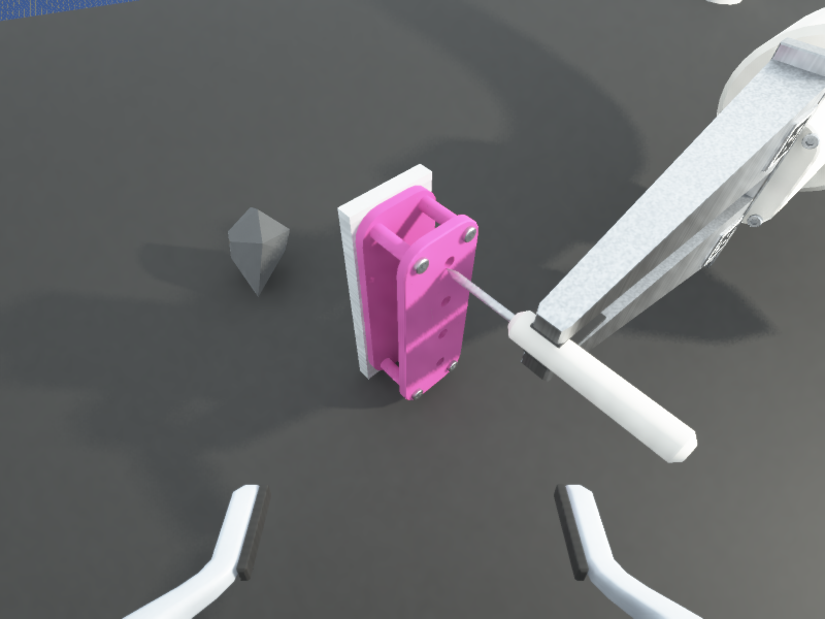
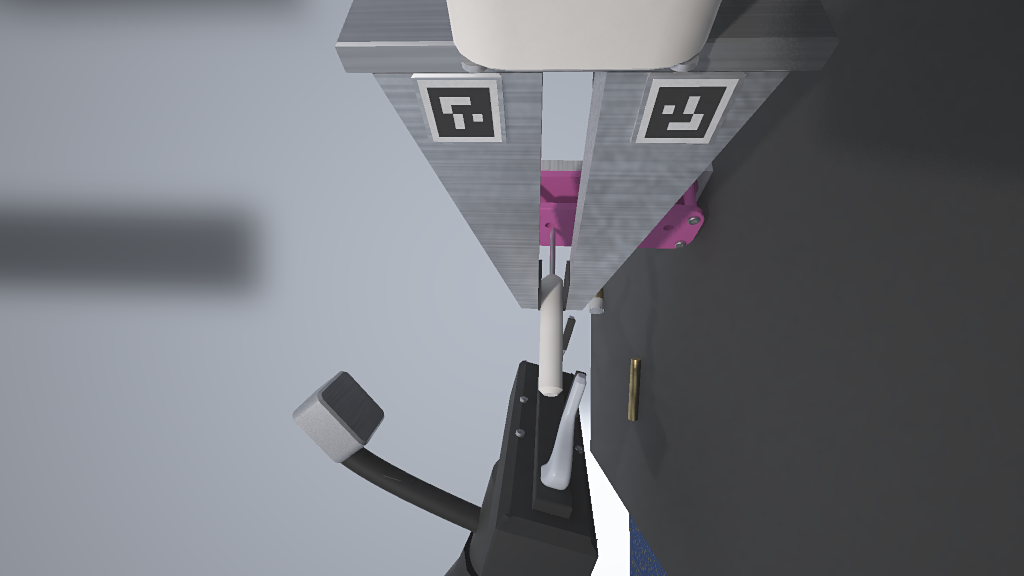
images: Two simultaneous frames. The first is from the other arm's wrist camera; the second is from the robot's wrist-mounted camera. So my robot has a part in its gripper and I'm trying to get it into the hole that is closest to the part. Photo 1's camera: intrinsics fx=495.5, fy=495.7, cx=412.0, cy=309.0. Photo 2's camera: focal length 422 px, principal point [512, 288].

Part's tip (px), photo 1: [446, 268]
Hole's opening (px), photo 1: [449, 262]
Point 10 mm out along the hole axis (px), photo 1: [473, 280]
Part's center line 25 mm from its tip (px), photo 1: [510, 317]
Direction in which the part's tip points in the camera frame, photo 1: [-0.67, -0.57, 0.46]
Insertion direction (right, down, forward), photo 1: [-0.67, -0.57, 0.46]
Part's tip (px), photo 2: [553, 227]
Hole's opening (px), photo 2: [549, 225]
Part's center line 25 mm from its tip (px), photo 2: [552, 273]
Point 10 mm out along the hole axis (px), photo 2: [549, 243]
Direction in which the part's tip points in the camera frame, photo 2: [0.06, -0.89, 0.46]
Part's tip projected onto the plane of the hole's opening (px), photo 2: [553, 227]
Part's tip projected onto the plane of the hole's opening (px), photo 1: [446, 268]

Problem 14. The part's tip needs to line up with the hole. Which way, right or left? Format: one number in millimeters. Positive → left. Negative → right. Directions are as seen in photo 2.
1.5

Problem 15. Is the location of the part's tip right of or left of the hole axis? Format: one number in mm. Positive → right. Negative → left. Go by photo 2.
1.5

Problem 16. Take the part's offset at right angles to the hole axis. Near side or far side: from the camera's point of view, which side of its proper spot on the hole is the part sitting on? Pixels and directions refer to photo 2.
Far side

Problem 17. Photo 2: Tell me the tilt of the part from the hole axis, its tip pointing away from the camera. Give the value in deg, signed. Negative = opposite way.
0

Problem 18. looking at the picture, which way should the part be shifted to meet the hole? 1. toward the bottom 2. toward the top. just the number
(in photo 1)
2
